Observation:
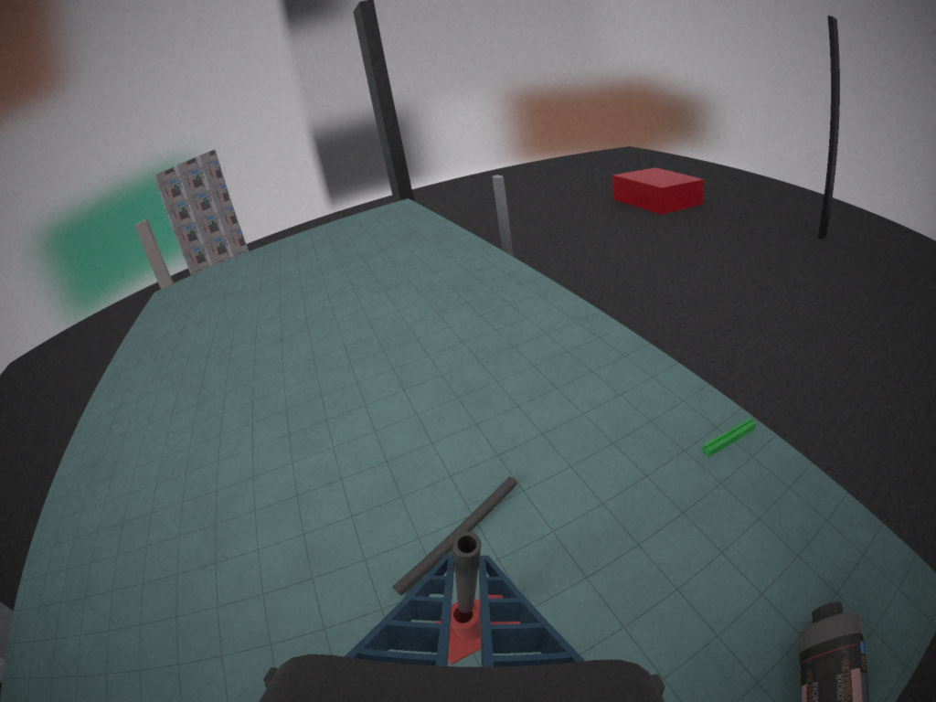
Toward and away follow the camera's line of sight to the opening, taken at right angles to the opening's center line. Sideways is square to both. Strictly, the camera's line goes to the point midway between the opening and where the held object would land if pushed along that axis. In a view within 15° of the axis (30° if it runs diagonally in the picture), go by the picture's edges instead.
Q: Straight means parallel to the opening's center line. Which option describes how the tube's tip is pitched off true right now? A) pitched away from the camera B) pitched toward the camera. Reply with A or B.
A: A
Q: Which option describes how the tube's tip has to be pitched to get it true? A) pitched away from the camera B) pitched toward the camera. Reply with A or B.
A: B
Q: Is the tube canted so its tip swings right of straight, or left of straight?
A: Left
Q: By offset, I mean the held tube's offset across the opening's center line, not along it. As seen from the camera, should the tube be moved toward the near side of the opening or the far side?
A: near
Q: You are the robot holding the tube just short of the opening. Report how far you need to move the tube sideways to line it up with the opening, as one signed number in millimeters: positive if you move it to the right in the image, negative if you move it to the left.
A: -3.9 mm
